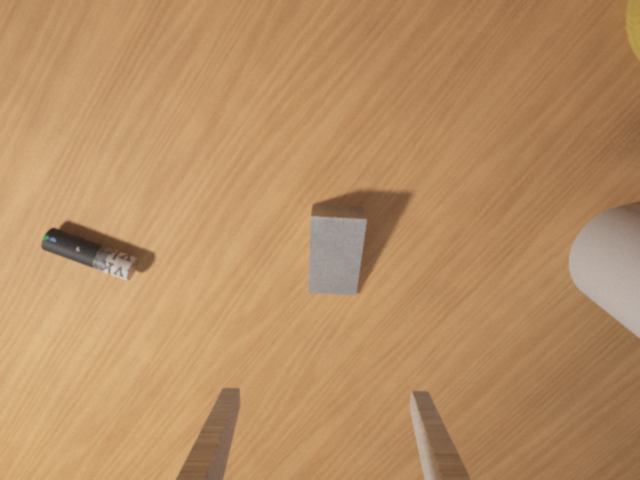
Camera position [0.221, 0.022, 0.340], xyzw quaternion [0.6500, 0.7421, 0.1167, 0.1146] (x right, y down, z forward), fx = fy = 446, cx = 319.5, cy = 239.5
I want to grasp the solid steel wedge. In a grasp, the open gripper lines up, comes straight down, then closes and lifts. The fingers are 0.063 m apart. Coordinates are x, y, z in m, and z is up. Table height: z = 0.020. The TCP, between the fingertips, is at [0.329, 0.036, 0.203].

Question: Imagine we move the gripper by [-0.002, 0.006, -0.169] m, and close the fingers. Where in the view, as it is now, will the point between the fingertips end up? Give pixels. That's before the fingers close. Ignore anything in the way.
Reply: [335, 243]

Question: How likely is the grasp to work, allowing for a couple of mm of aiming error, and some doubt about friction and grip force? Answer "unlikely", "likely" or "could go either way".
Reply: likely
